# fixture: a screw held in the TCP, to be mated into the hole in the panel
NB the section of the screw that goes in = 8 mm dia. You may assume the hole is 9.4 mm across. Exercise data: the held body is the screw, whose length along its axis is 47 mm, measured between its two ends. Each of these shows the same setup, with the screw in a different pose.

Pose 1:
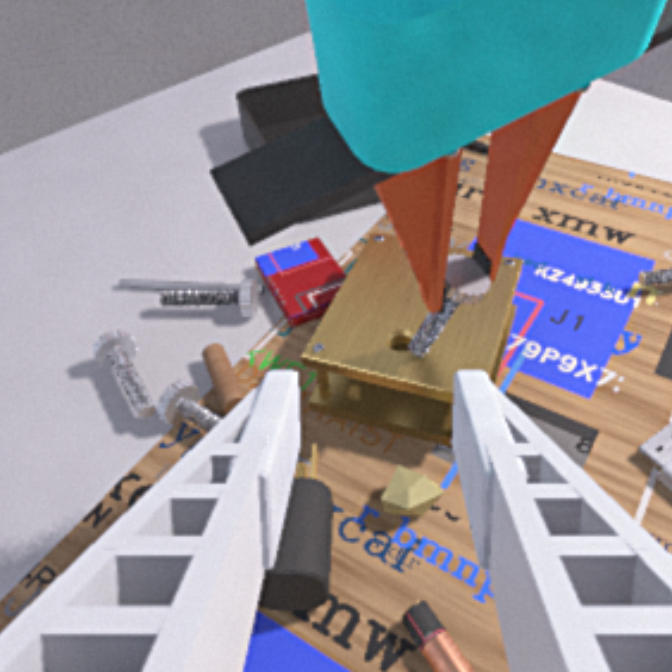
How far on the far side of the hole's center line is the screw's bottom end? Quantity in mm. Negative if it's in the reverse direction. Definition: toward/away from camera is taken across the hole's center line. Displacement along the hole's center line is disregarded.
-6
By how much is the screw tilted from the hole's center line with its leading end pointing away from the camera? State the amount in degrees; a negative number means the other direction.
6.4
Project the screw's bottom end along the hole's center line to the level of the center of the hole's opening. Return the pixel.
(417, 351)

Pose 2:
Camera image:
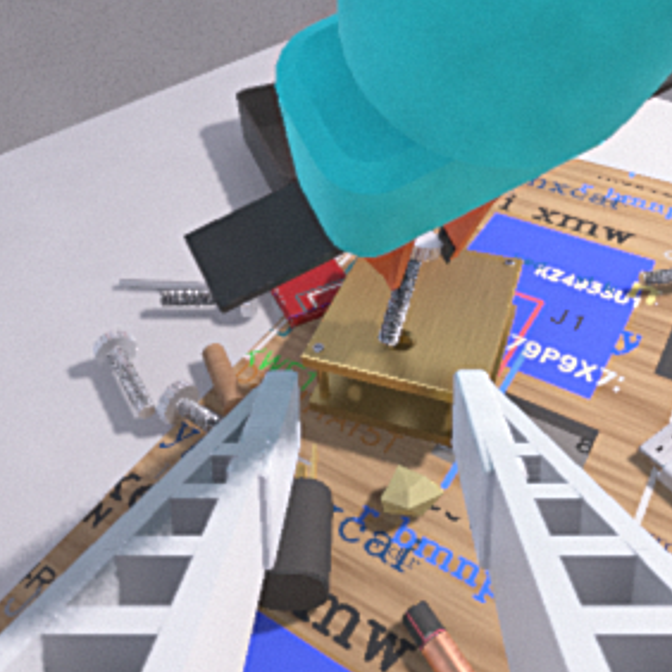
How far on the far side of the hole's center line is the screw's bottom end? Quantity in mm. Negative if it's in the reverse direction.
-3
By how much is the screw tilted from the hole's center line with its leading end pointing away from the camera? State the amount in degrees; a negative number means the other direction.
-13.7
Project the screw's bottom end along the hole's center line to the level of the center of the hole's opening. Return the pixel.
(387, 345)

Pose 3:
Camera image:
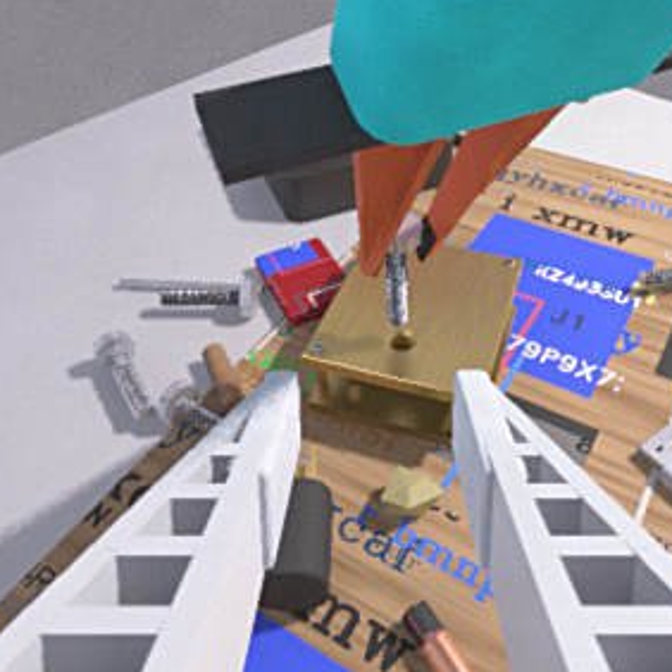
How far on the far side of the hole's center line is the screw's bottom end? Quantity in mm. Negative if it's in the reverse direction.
0
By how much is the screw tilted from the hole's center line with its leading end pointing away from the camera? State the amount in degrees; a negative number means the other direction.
0.3
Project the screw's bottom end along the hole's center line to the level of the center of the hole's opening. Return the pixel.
(397, 339)

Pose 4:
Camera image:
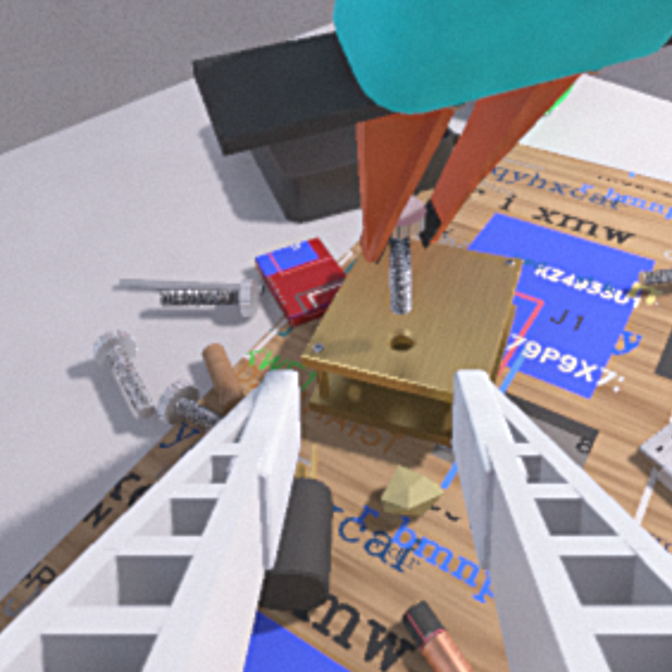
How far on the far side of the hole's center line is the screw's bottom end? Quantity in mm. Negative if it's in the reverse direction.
0
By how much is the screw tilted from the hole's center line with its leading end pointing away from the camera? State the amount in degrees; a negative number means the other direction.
0.0
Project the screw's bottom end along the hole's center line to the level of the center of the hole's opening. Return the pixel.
(401, 340)

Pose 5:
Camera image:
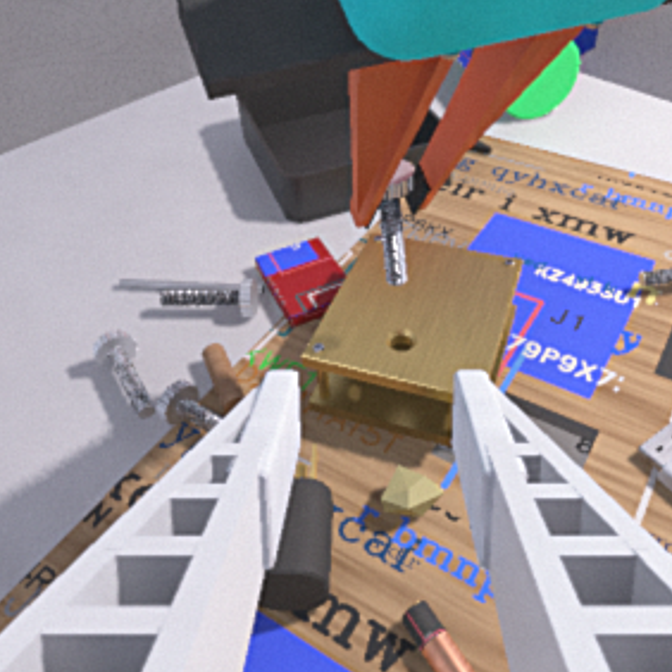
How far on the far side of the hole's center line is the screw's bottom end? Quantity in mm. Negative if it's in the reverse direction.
3
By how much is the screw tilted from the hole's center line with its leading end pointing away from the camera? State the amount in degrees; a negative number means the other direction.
-3.1
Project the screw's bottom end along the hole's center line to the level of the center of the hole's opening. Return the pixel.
(398, 334)

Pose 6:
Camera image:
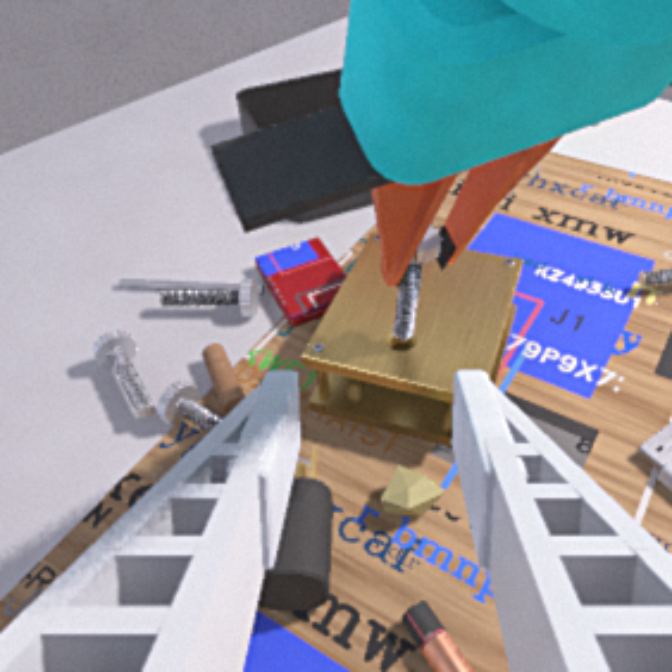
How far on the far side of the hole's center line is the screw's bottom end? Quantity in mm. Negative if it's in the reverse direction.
-3
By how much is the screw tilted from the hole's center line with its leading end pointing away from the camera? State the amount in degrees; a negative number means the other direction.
-3.8
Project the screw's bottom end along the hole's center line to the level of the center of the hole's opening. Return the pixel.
(402, 344)

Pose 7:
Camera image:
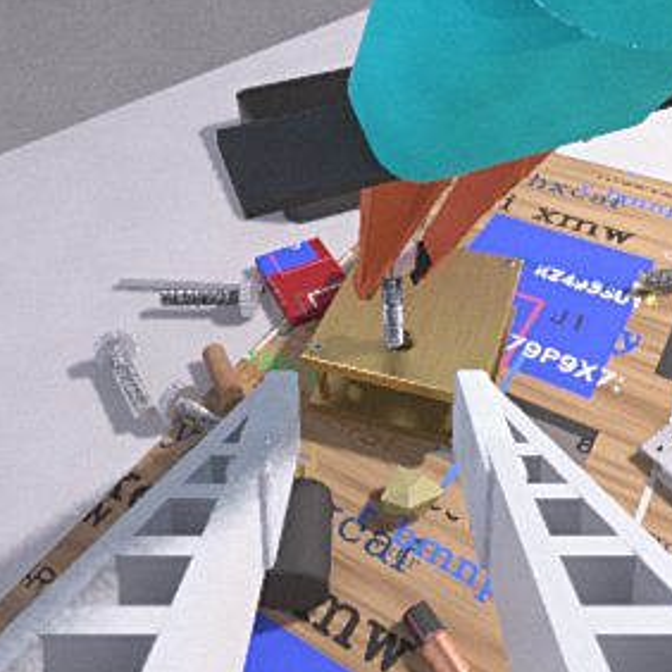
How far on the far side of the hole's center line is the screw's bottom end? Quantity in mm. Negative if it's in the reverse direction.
-2
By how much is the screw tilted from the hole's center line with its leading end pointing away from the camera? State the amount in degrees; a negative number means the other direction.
0.0
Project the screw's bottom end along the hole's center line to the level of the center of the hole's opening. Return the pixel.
(393, 343)

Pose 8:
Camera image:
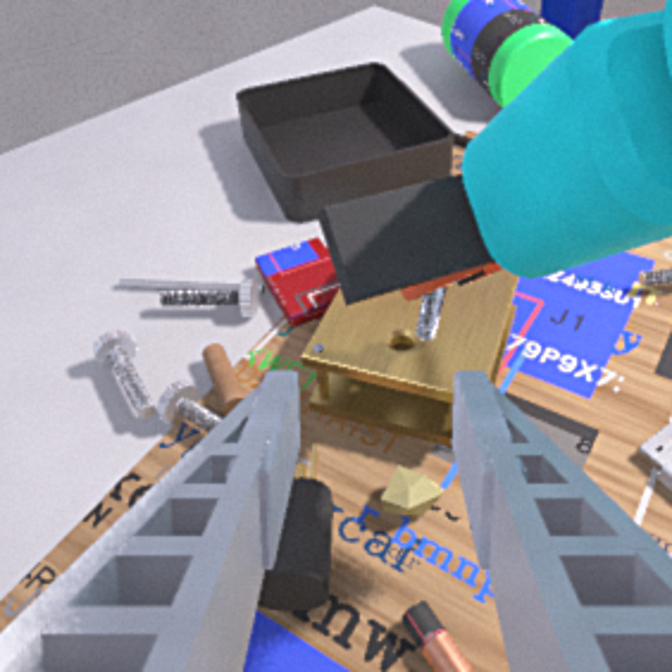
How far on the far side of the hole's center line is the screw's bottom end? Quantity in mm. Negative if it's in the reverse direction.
-1
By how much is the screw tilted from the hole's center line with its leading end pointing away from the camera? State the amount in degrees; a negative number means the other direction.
8.2
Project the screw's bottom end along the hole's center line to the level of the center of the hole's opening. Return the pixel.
(425, 342)
